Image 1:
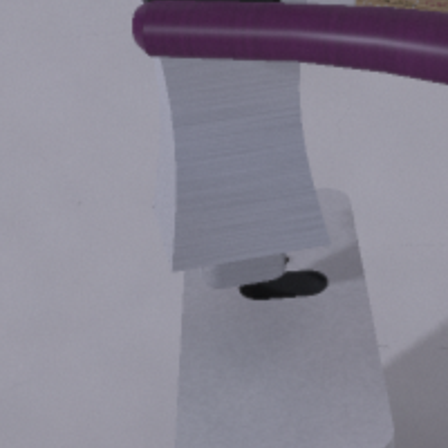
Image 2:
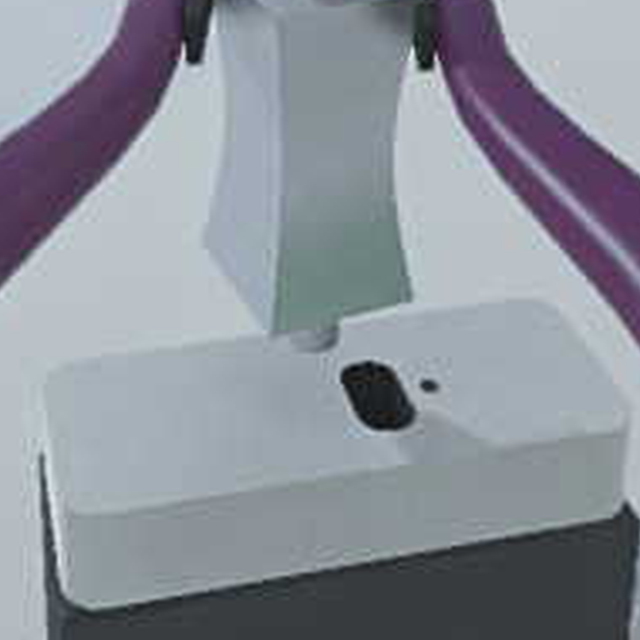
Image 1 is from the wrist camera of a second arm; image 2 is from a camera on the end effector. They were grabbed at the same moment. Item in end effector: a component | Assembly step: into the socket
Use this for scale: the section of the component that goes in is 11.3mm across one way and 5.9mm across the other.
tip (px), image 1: [243, 273]
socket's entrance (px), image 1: [283, 284]
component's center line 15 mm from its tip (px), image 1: [234, 172]
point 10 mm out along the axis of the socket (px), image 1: [278, 222]
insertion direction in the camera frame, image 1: [0.05, 0.90, 0.44]
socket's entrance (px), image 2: [377, 395]
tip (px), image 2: [302, 325]
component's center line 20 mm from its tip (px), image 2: [306, 172]
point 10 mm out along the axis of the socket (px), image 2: [380, 320]
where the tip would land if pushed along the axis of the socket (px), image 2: [301, 376]
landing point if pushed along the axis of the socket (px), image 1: [247, 318]
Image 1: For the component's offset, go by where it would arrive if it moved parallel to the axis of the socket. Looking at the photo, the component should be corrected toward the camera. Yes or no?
No
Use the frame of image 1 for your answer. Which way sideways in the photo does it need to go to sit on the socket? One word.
right
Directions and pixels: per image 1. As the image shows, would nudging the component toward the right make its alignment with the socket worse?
No
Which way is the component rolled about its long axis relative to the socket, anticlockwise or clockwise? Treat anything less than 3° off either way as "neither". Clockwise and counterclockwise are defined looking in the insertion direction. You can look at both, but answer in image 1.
anticlockwise
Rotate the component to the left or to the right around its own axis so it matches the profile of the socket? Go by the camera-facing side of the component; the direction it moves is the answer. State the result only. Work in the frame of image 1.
left
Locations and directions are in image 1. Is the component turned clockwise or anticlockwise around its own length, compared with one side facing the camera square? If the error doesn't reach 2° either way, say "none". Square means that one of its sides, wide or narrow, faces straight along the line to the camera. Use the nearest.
anticlockwise
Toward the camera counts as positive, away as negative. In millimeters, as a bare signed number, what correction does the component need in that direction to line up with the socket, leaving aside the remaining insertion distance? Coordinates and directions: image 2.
2.5
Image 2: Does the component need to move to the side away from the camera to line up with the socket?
No
